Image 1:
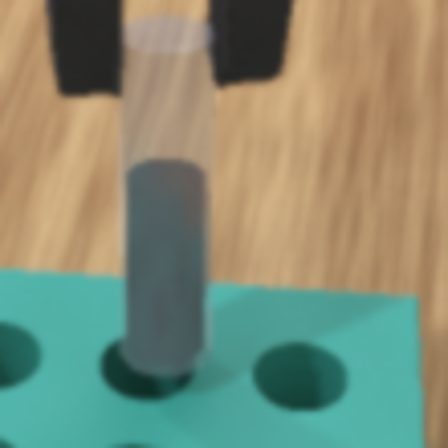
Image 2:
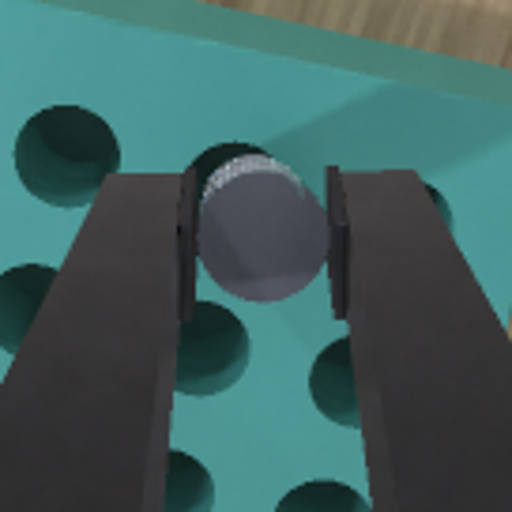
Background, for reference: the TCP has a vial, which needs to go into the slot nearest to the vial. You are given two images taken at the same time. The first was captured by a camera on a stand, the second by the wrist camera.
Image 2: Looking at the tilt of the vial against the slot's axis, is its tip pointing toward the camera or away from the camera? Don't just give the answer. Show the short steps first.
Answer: If it were straight, the vial would be seen about 17° from end-on
It's seen about 4° from end-on
Its rear end leans 17 - 4 = 13° toward the camera, so its tip points away from the camera
=> away
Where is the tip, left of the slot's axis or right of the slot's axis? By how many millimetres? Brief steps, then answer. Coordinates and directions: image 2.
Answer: Tip at (253, 205), slot at (234, 193)
Gap along the axis ≈ 2.3 mm
Pushed straight in, it lands at (253, 199)
Its miss has a component of 19.0 px right
Scale that way ≈ 8.99 px/mm
Offset = 19.0 / 8.99 = 2.1 mm
=> 2.1 mm right
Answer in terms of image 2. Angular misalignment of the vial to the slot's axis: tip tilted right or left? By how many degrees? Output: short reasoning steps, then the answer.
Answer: Tip at (253, 205)
30 mm back along its center line: (259, 225)
If it were straight, that would be at (255, 297)
The difference has a component of 4.2 px right
At about 10.76 px/mm, that's 4.2 / 10.76 = 0.4 mm
Its rear end leans asin(0.4 / 30) = 1° that way, so its tip points left
=> 1° left
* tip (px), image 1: (165, 354)
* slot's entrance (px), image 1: (147, 365)
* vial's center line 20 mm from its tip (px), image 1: (165, 209)
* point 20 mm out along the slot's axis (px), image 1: (150, 243)
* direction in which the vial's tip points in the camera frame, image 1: [0.00, 0.95, 0.32]
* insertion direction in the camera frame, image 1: [-0.02, 0.85, 0.52]
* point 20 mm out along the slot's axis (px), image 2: (233, 249)
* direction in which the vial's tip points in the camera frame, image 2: [0.00, 0.11, 0.99]
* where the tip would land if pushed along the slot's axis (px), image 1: (164, 368)
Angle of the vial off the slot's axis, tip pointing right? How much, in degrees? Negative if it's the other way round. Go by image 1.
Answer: 1
